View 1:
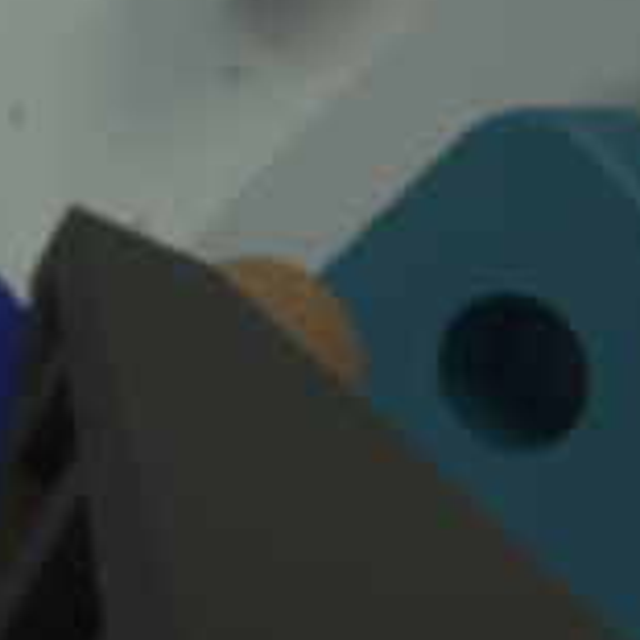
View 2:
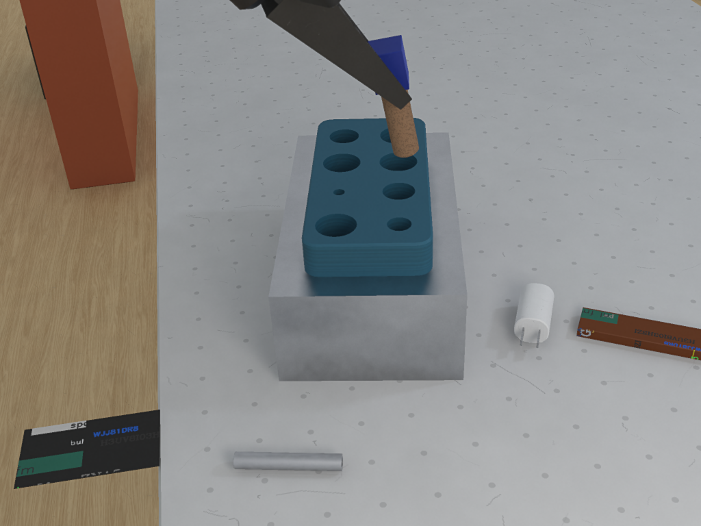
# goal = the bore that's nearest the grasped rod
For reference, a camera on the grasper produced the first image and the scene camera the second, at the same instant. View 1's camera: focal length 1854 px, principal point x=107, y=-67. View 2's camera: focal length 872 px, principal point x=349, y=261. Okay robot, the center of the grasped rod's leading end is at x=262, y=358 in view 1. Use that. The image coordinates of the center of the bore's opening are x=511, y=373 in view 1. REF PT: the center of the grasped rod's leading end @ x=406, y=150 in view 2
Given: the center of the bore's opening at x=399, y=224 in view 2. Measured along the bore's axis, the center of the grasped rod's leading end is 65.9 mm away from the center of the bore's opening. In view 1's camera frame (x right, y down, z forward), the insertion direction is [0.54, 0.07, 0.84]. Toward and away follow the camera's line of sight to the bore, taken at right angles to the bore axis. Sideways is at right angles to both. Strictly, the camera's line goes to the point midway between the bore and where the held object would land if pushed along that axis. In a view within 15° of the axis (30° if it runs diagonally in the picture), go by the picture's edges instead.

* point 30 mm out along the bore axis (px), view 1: x=407, y=409
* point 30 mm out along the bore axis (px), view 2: x=398, y=189
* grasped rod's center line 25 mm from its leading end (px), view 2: x=400, y=120
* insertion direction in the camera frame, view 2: [0.04, 0.81, 0.58]
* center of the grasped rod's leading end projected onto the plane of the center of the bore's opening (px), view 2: x=406, y=229
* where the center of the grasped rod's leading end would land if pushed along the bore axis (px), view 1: x=527, y=290
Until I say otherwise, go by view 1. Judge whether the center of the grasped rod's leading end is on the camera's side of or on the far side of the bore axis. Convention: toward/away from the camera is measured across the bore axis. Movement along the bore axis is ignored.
camera's side
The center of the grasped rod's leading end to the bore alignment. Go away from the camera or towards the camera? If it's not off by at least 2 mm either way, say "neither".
away
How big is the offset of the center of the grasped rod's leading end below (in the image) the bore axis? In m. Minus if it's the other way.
-0.0083
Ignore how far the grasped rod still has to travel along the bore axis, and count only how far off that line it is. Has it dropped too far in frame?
No
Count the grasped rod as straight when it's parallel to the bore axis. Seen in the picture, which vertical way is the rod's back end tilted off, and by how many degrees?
Down, 7°
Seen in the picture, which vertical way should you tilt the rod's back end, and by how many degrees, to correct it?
Up, 7°
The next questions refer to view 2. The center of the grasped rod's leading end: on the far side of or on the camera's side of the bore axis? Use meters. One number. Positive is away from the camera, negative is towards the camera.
-0.0080
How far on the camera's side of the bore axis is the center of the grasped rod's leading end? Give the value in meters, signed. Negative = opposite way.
0.0080
